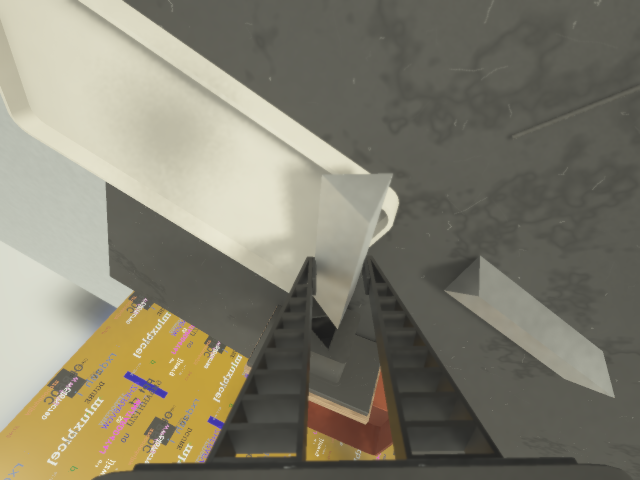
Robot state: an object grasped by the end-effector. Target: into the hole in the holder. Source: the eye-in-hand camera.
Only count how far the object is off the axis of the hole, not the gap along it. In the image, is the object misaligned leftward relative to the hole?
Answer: No
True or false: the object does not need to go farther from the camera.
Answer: False
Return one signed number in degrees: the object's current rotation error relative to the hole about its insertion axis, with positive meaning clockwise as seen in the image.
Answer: 3.7
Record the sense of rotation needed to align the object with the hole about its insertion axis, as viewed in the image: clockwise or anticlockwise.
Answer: anticlockwise
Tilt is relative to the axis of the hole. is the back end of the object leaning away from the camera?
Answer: no
